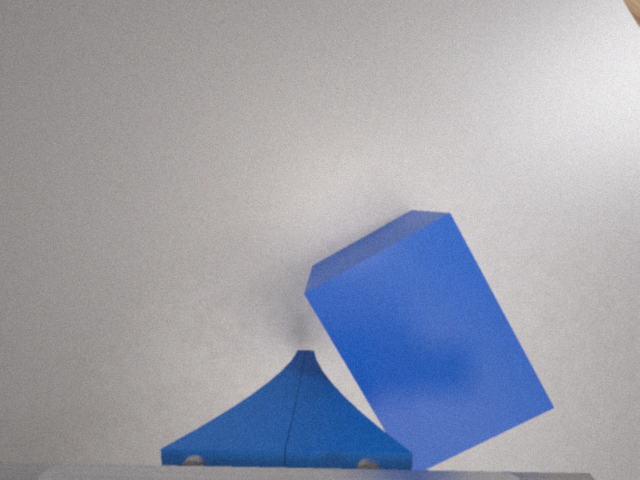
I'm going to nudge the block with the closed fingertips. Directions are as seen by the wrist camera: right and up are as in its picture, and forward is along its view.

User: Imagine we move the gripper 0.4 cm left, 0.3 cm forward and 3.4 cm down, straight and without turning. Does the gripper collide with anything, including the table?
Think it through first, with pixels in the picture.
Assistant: Path of the gripper's tip: (306, 366) to (297, 446)
Height above the table: 1.1 cm to 1.2 cm
Nothing is in the way.
Answer: No

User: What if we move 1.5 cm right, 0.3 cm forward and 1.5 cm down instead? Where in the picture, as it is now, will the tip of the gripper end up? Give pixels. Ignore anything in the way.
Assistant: (344, 399)
